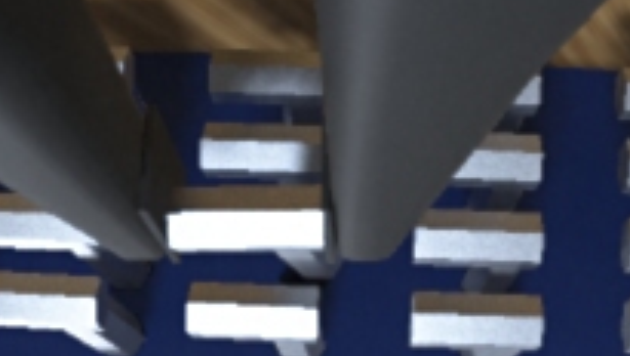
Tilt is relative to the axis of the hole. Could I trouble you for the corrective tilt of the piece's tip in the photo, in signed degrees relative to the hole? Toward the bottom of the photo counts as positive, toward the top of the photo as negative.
+7°
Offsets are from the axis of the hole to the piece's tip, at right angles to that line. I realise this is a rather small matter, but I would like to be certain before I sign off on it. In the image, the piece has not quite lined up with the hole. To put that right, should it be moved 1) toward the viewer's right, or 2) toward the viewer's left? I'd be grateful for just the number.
2
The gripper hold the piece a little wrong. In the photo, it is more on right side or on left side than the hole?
Right side
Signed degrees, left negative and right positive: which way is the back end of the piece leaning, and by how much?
-3°
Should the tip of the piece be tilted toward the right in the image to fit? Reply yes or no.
no
